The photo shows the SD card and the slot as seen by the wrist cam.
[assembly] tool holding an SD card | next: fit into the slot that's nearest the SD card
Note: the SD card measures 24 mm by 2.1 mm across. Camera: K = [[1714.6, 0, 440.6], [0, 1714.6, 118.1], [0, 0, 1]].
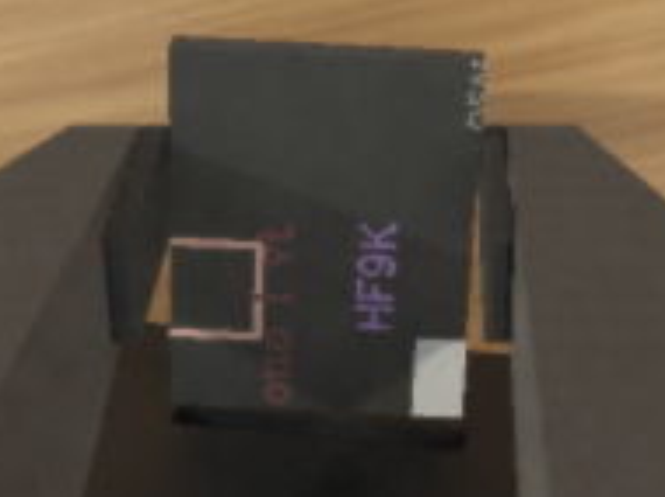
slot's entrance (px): (318, 427)
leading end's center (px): (317, 405)
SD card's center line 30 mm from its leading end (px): (327, 71)
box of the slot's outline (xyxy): [169, 404, 467, 451]
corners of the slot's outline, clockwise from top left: (178, 404), (467, 432), (463, 451), (169, 423)
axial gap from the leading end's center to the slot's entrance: 1.4 mm
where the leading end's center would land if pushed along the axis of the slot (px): (317, 420)
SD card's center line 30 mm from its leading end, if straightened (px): (314, 72)
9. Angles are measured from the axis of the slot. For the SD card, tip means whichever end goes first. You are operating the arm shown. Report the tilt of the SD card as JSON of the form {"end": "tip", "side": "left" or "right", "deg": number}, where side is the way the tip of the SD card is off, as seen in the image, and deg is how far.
{"end": "tip", "side": "left", "deg": 2.0}
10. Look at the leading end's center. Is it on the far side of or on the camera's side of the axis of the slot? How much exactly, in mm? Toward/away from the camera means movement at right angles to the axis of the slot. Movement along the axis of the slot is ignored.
far side, 1.1 mm
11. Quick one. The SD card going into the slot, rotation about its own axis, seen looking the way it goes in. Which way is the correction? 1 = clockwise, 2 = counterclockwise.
1
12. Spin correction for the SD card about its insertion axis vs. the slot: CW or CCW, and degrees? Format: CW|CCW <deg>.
CW 7.6
